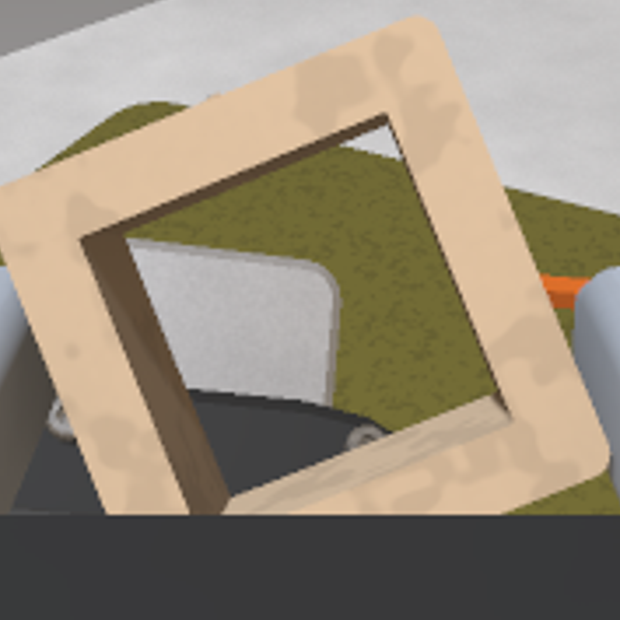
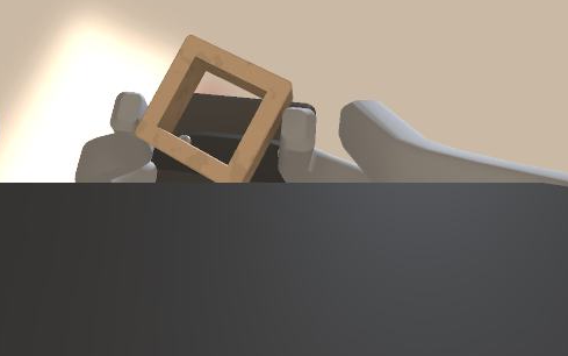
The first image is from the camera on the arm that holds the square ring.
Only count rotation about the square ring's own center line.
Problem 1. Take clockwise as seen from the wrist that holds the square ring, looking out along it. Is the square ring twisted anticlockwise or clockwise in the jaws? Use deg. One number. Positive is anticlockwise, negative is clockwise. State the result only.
+22
